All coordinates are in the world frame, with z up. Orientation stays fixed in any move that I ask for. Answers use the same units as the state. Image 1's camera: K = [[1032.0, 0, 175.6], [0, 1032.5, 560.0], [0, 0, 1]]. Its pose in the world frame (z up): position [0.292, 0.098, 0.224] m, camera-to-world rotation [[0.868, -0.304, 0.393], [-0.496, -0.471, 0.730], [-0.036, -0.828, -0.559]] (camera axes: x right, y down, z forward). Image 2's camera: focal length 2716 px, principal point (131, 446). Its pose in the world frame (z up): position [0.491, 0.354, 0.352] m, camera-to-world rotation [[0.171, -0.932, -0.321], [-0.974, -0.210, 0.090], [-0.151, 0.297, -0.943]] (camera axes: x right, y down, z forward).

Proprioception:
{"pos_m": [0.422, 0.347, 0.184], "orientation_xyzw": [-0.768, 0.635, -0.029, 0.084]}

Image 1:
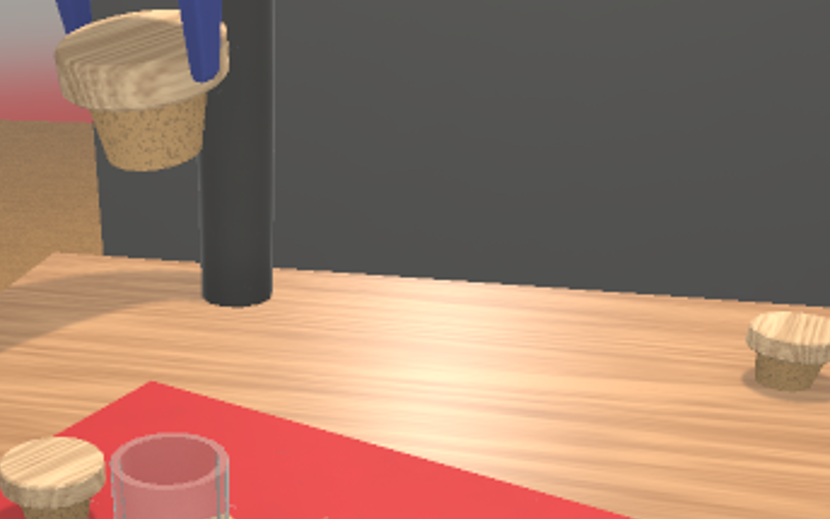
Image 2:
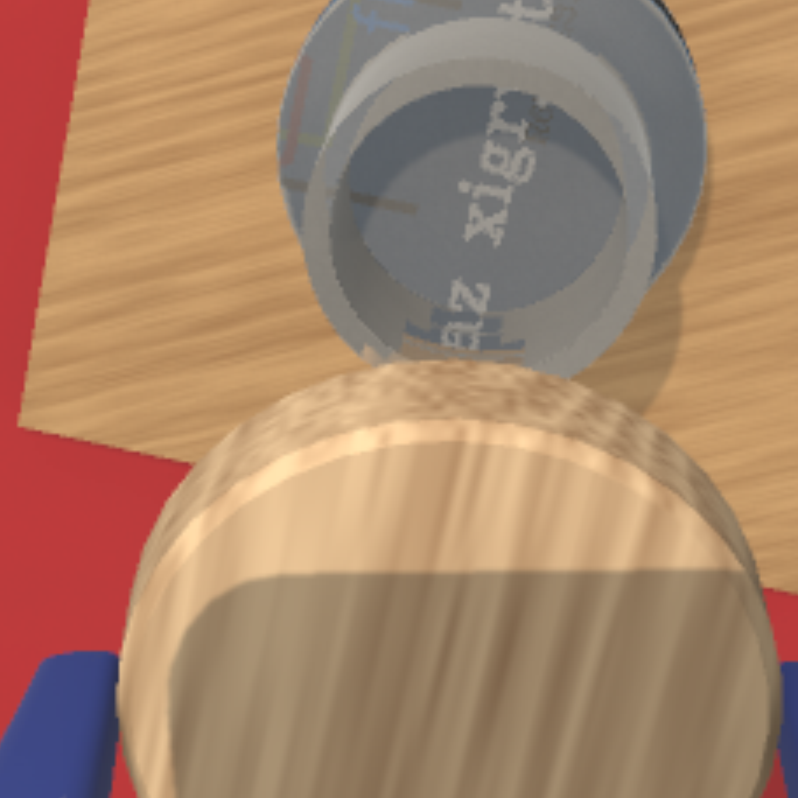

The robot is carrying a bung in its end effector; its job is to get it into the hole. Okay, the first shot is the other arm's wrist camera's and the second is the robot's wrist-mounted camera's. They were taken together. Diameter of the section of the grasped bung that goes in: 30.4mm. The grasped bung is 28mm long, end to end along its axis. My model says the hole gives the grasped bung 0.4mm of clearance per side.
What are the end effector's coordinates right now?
[0.422, 0.347, 0.184]

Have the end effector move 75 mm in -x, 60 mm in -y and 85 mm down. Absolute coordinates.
[0.347, 0.287, 0.099]

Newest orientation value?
[-0.768, 0.635, -0.029, 0.084]
